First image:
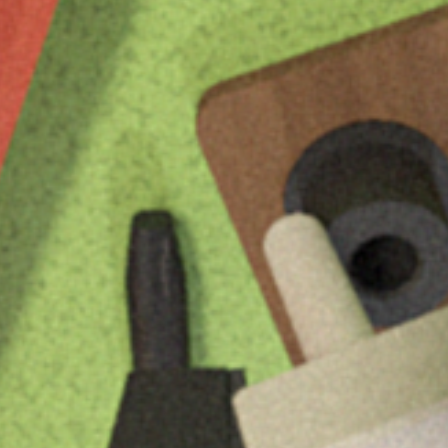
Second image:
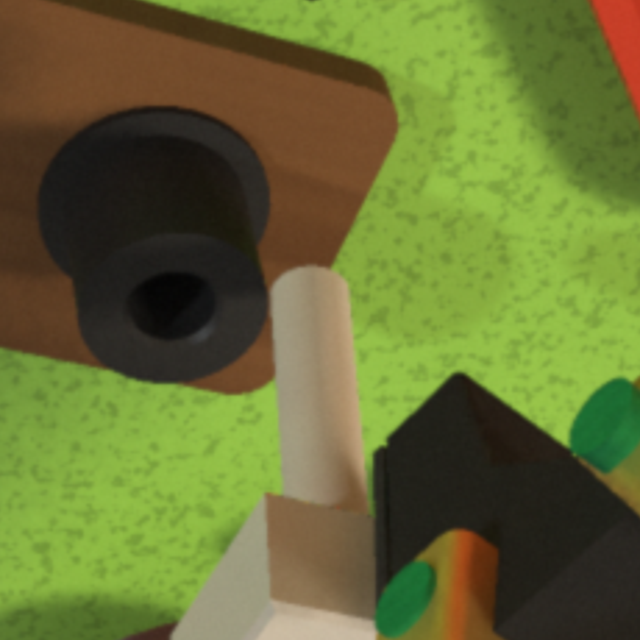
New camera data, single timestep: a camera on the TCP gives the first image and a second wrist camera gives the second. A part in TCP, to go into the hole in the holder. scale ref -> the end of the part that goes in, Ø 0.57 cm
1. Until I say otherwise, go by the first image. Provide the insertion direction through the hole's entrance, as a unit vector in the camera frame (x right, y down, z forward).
[0.00, -0.54, 0.84]

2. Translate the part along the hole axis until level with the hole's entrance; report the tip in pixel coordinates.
(292, 222)

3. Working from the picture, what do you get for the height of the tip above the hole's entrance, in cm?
0.35 cm

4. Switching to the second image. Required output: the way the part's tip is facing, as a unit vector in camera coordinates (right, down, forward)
[-0.06, -0.79, 0.60]

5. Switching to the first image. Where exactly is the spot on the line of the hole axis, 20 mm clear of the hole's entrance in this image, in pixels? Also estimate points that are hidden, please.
(413, 401)

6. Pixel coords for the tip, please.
(294, 242)

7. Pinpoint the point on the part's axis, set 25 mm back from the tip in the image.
(370, 417)

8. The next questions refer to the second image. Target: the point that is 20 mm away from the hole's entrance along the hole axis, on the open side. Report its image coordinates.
(207, 495)

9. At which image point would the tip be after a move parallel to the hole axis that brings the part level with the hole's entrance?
(302, 263)

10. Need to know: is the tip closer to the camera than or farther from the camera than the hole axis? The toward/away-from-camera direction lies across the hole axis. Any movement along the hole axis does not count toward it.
Closer

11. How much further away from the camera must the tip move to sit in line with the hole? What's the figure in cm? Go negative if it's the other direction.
0.18

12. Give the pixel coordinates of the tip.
(309, 293)

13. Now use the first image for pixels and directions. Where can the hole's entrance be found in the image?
(384, 267)

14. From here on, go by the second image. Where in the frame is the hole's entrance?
(173, 310)

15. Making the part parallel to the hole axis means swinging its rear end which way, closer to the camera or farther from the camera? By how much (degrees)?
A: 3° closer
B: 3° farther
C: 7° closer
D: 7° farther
C

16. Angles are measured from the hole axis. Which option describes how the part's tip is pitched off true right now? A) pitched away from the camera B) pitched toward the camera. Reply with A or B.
B
